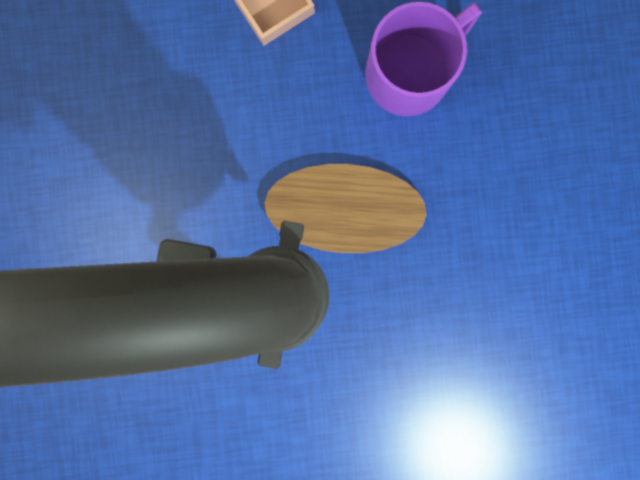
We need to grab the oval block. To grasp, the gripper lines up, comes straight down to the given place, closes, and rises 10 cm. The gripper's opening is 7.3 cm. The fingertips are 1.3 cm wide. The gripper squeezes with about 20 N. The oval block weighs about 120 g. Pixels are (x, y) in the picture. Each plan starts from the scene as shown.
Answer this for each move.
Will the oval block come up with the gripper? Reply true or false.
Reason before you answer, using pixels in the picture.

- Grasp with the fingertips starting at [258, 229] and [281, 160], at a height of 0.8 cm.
Way in: clear.
The fingers overlap it by 1.0 cm from their tips.
They meet a corner or a slope.
That's too steep for friction to hold.
Answer: false

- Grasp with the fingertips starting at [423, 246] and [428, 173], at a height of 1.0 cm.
Way in: clear.
The fingers overlap it by 0.8 cm from their tips.
They only catch its edge, so the first finger pushes it aside.
Answer: false
